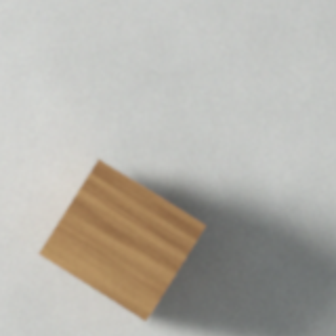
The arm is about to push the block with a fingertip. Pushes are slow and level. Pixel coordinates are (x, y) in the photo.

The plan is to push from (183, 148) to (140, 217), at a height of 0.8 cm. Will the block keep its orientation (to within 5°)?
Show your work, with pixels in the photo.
In the photo, it goes mostly down.
The center of mass is at (123, 242).
The push's line passes through the center of mass.
Pushing down, through the center of mass, slides it with almost no turn.
Answer: Yes.
